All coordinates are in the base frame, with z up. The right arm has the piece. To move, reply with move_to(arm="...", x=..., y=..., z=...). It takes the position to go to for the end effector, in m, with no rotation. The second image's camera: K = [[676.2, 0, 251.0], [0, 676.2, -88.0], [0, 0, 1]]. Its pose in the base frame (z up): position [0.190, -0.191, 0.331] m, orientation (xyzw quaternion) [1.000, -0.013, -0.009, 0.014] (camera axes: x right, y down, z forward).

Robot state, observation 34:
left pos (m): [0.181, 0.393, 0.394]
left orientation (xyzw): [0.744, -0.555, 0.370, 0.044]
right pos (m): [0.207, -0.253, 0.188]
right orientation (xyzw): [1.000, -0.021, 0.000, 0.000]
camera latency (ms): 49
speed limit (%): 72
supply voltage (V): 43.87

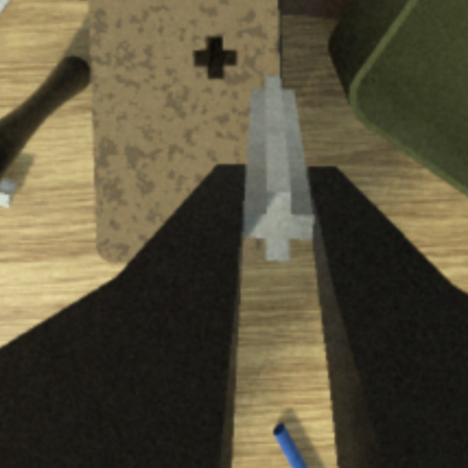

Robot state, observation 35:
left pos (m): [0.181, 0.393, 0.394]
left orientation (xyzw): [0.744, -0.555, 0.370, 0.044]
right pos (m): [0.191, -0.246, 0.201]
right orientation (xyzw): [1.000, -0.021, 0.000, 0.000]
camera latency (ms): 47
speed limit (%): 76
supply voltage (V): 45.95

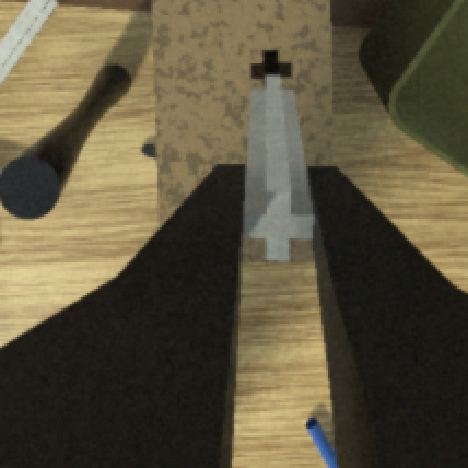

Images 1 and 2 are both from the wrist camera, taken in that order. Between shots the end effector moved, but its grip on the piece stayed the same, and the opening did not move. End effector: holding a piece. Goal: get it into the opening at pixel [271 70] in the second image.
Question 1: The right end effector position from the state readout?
[0.191, -0.246, 0.201]
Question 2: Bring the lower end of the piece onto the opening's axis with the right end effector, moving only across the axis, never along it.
move_to(arm="right", x=0.191, y=-0.244, z=0.201)
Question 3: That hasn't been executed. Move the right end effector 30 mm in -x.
move_to(arm="right", x=0.161, y=-0.246, z=0.201)
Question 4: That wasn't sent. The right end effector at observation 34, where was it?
[0.207, -0.253, 0.188]
